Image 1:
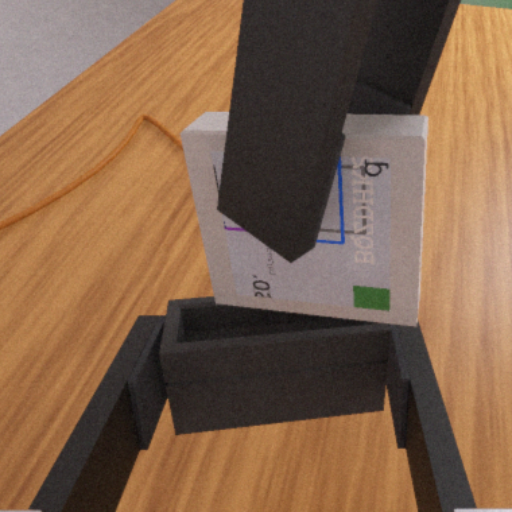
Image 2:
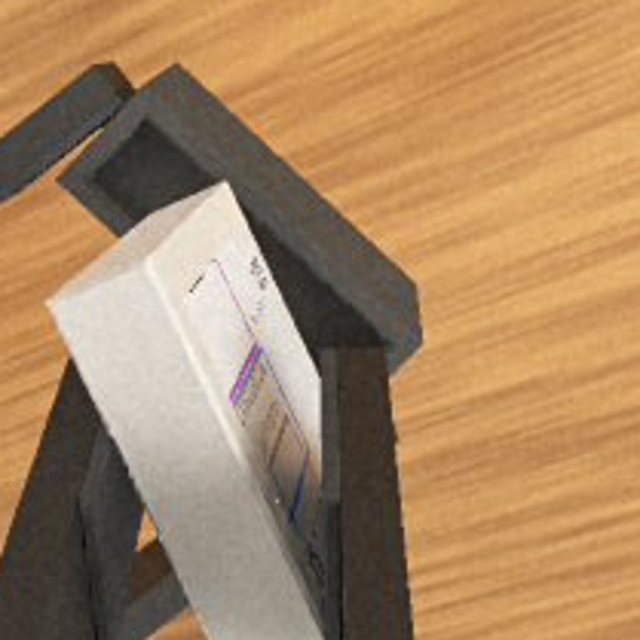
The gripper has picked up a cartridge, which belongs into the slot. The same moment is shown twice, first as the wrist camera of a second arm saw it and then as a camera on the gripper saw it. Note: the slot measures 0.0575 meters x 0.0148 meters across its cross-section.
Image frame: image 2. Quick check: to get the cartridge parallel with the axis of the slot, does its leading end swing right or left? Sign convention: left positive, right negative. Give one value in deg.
3.4
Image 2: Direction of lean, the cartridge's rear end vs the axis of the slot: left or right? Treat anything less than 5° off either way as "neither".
neither
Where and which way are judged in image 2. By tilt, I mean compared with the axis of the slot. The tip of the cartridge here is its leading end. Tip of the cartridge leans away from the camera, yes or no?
Yes
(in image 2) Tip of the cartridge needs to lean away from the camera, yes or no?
No
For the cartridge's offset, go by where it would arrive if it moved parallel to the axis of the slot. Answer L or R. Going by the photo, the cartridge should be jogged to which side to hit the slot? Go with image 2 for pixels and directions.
L
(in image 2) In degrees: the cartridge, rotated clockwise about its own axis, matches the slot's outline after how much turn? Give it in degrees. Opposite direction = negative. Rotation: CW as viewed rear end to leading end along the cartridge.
-21.6
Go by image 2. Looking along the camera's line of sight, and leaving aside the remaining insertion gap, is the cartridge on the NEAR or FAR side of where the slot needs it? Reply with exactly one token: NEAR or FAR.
FAR
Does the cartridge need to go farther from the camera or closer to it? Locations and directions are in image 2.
Closer to the camera, by 10.3 mm.
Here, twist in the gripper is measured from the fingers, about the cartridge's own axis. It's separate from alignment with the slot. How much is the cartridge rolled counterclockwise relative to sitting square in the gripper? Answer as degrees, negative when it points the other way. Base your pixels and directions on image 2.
23.7
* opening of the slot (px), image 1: (275, 314)
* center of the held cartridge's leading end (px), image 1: (317, 299)
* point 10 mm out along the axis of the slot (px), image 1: (274, 287)
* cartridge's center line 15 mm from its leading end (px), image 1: (313, 256)
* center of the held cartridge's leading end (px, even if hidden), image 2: (261, 350)
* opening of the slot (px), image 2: (238, 262)
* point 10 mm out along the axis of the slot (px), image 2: (231, 280)
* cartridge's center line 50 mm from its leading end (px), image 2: (202, 480)
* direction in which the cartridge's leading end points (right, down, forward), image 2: [0.13, -0.10, 0.99]
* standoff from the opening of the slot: 8.9 mm
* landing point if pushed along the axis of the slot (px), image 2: (266, 332)
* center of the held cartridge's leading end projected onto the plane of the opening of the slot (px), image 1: (317, 323)
